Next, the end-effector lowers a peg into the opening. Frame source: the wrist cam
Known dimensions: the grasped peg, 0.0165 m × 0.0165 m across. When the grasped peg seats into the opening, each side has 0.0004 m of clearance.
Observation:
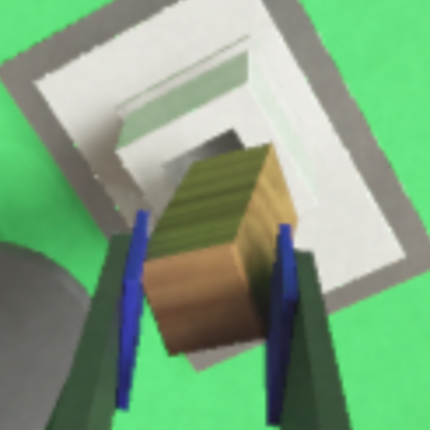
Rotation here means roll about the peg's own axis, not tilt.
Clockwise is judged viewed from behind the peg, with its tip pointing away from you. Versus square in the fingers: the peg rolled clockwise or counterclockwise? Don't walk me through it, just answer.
counterclockwise
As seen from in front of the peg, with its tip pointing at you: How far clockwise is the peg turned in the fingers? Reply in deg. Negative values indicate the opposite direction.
24
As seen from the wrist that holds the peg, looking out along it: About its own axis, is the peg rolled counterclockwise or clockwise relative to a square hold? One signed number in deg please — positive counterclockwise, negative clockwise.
24
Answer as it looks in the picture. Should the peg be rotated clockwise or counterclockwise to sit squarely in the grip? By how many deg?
clockwise, 24°
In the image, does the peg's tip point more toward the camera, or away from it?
away
